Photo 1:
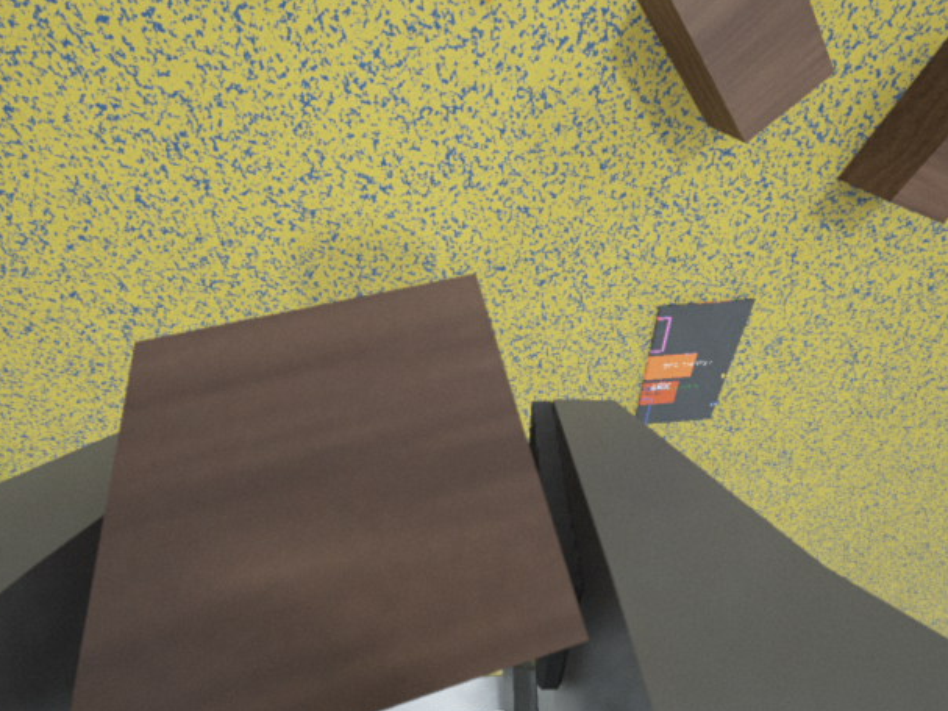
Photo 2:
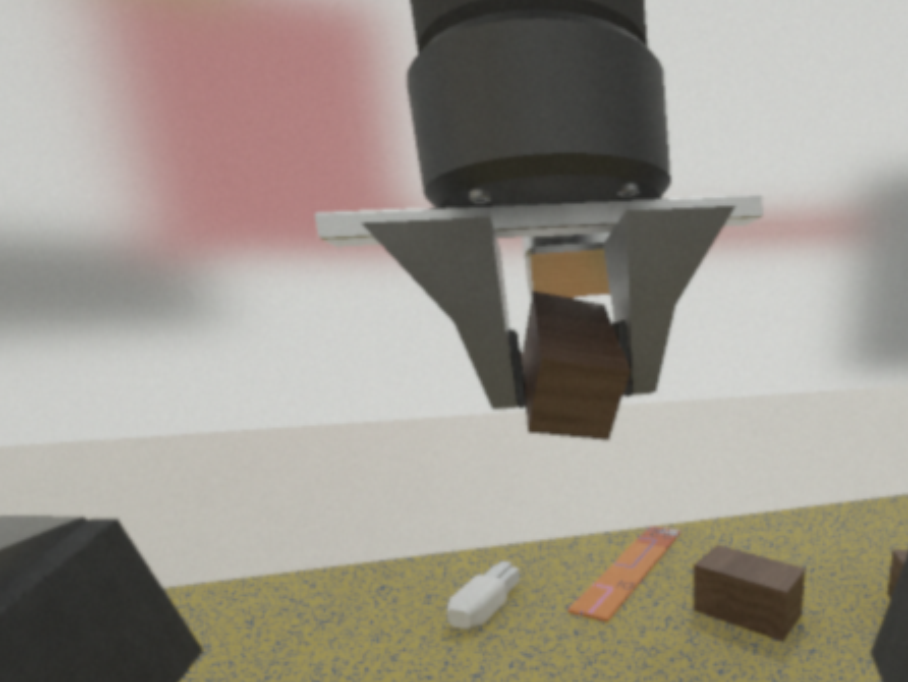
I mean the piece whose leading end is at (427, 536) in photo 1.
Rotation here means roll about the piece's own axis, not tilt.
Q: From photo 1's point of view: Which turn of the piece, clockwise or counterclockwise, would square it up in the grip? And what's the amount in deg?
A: 15° clockwise

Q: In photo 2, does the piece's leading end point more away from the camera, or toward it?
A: Toward

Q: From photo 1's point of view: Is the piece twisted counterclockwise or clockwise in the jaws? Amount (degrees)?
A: 15° counterclockwise

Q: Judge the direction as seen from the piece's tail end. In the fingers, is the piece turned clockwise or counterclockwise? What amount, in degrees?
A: 15° counterclockwise
